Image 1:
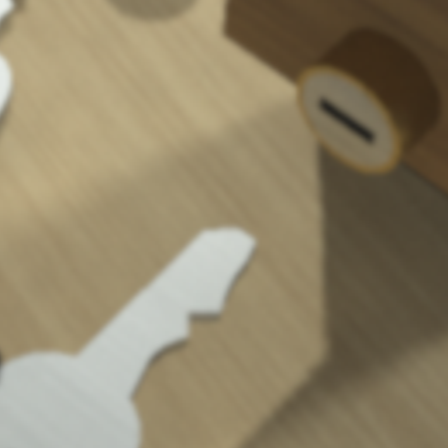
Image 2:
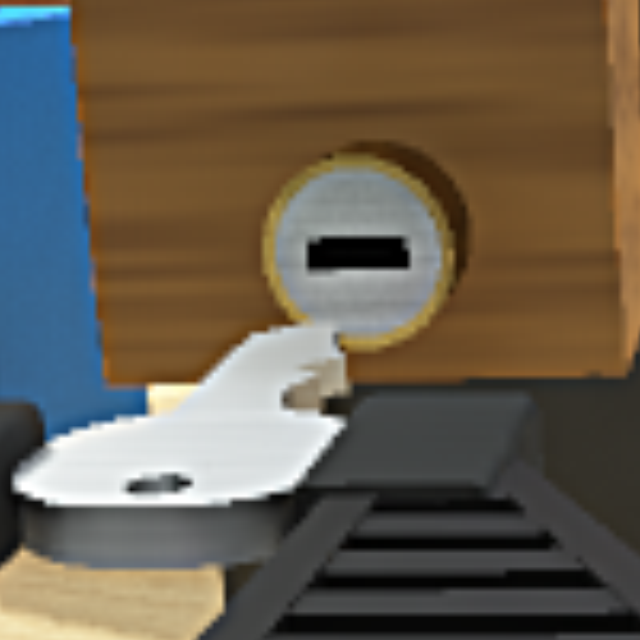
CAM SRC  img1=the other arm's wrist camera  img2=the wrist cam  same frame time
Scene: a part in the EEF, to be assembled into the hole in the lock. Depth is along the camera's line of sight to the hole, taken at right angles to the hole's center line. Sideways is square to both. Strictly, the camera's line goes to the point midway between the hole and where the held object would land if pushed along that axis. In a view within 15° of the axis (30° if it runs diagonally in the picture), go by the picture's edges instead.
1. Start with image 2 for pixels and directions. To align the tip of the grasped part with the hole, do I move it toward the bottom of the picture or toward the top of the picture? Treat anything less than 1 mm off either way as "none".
Up

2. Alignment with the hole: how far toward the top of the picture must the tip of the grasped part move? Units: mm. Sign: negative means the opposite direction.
+2.3

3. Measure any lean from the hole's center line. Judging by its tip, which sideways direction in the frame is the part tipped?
Left

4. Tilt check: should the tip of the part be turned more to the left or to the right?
right

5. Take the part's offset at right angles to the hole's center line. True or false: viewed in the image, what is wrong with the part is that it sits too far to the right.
True

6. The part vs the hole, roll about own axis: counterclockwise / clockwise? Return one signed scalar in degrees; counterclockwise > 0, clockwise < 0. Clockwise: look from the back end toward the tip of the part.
0
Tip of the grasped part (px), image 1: [246, 241]
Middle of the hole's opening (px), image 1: [346, 120]
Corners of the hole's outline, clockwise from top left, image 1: [320, 95], [376, 133], [372, 146], [318, 108]
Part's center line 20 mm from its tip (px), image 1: [143, 344]
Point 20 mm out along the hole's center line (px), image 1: [248, 212]
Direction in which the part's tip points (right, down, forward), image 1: [0.65, -0.61, 0.45]
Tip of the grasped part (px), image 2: [318, 340]
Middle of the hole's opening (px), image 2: [357, 253]
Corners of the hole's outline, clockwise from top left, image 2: [305, 238], [407, 235], [409, 268], [308, 271]
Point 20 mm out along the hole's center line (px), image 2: [300, 305]
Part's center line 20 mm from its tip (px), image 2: [256, 408]
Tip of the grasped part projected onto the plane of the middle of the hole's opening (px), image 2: [378, 279]
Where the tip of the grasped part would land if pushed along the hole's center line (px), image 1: [355, 138]

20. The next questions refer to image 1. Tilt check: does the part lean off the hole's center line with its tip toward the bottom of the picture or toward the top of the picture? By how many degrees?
1° up
